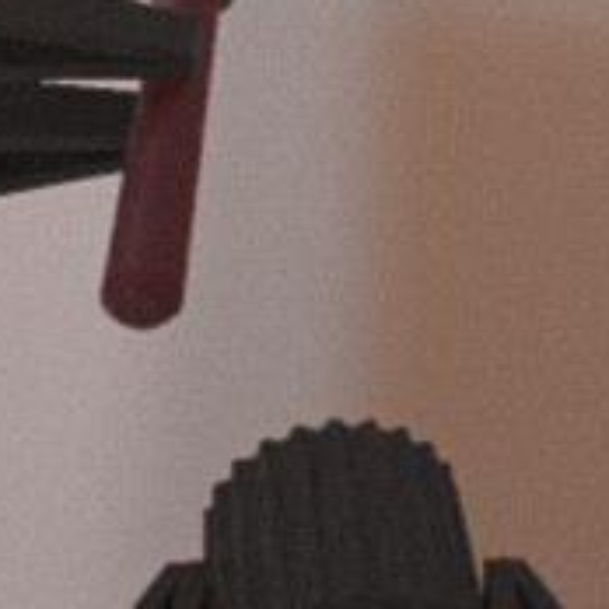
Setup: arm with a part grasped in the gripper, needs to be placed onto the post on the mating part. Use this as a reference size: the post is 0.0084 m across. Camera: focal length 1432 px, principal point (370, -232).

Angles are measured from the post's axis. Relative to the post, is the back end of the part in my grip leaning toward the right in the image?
Yes

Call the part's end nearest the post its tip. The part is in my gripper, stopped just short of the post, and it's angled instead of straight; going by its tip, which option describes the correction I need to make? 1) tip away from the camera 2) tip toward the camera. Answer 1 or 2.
2

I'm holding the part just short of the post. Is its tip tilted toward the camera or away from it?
Away from the camera.

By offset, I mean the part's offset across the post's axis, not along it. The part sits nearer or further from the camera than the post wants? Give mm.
Further, 8.2 mm.

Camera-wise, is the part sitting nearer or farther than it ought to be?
farther

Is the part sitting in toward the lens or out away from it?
out

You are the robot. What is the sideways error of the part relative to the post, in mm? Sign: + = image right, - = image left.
+19.9 mm

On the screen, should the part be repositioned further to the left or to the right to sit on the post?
It should be repositioned further to the left.

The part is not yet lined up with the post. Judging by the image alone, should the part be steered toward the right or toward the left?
Toward the left
